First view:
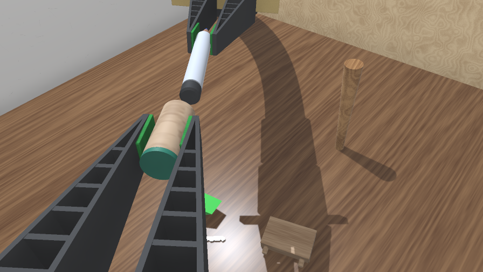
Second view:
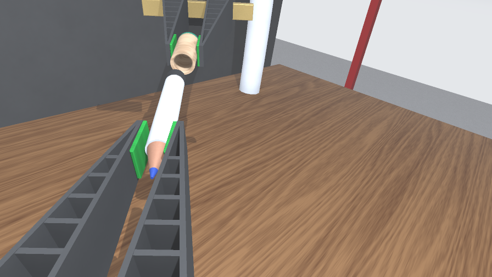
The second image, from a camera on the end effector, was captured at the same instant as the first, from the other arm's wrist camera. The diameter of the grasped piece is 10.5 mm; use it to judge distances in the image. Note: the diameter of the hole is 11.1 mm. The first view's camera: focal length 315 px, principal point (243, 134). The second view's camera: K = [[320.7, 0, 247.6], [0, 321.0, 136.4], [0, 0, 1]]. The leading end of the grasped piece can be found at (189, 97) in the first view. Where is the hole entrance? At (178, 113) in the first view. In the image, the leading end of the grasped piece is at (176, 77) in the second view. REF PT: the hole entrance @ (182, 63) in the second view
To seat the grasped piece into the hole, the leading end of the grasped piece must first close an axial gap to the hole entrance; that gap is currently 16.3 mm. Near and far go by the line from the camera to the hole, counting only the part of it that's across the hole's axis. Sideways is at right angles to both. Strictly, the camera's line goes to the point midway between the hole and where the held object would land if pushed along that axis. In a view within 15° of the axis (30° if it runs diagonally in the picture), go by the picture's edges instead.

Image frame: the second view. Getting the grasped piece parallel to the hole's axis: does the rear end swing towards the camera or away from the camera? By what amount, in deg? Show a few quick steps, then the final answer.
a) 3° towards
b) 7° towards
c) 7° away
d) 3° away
If it were straight, the grasped piece would be seen about 28° from end-on
It's seen about 25° from end-on
Its rear end leans 28 - 25 = 3° towards the camera, so its leading end points away from the camera
Final answer: d
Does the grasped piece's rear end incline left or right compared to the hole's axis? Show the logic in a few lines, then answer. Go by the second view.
Leading end at (176, 77)
50 mm back along its center line: (164, 124)
If it were straight, that would be at (160, 127)
The difference has a component of 3.0 px right
At about 2.32 px/mm, that's 3.0 / 2.32 = 1.3 mm
Its rear end leans asin(1.3 / 50) = 1° that way, so its leading end points left
Final answer: right
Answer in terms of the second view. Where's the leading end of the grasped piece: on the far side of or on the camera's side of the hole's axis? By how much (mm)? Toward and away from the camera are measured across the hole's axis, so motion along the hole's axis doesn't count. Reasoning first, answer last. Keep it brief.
The second view: leading end at (176, 77), hole at (182, 63)
The first view: leading end at (189, 97), hole at (178, 113)
Let g be the gap along the axis, d the offset away from the second view's camera, and s the offset to the right in the second view
s ≈ -1.3 mm
In the second view it looks 8.5 mm out along the axis: 0.43 g + 0.9 d + 0.01 s = 8.5
In the first view it looks 9.6 mm out along the axis: 0.61 g - 0.59 d - 0.53 s = 9.6
Solving: g = 16.2 mm, d = 1.7 mm
Final answer: 1.7 mm to the far side
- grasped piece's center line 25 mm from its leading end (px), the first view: (195, 72)
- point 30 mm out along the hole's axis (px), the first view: (190, 81)
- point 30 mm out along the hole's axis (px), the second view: (175, 86)
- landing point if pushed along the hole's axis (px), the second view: (180, 65)
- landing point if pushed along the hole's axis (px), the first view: (183, 116)
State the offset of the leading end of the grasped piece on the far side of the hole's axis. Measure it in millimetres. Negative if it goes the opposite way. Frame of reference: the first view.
0.4
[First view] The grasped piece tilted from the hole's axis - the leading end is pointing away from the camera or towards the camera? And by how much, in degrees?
1° away
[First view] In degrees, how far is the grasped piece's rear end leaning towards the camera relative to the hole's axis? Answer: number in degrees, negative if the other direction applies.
1
